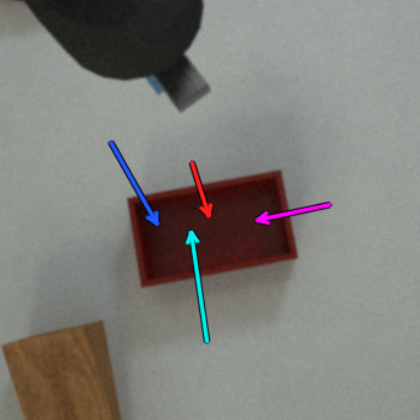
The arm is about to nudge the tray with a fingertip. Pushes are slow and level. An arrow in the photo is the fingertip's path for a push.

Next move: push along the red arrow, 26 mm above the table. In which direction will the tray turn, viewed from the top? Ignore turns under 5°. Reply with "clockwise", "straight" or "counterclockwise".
straight
